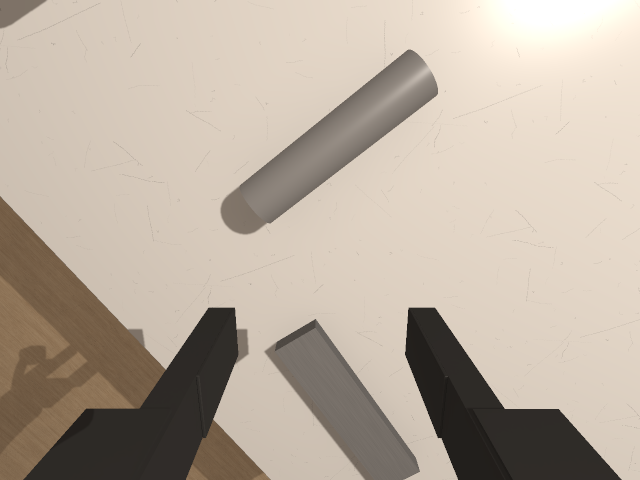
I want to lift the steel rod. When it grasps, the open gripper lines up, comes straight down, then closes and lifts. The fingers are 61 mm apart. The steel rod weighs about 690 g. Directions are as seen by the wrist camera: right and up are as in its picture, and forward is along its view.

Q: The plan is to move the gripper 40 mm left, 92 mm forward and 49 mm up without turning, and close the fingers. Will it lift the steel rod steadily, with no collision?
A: No.
